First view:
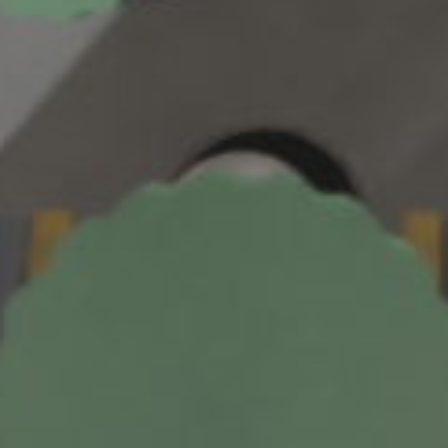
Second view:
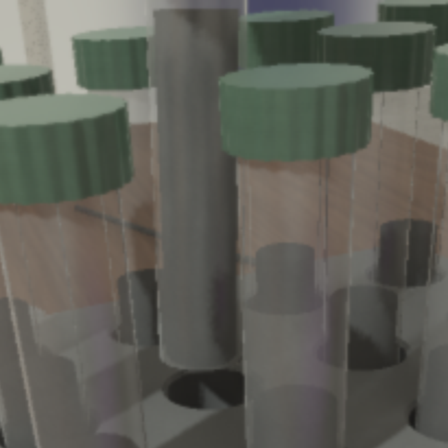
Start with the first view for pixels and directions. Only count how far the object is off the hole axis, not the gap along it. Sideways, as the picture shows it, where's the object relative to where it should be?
Too far left
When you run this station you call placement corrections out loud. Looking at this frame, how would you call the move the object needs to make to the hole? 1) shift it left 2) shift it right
2
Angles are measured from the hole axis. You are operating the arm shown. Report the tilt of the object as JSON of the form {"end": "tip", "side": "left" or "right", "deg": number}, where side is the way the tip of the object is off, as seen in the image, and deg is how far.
{"end": "tip", "side": "left", "deg": 3}
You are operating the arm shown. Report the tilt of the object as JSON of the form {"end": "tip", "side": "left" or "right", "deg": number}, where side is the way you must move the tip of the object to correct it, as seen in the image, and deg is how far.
{"end": "tip", "side": "right", "deg": 3}
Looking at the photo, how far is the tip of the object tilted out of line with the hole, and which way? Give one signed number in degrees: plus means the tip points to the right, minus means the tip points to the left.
-3°
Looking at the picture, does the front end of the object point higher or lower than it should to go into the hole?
lower
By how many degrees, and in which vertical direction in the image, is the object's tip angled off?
4° down
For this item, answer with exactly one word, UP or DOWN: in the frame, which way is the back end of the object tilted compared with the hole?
UP
